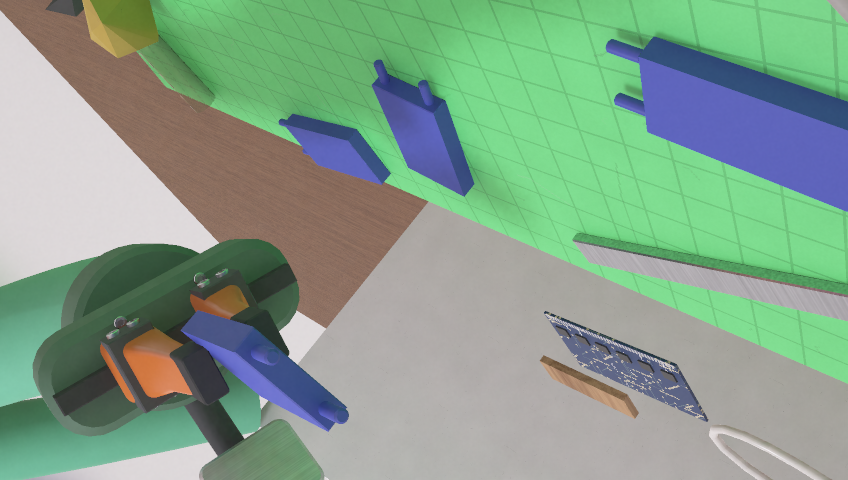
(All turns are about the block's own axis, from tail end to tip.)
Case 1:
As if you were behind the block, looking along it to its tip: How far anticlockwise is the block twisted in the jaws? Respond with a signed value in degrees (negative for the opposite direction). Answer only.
-21
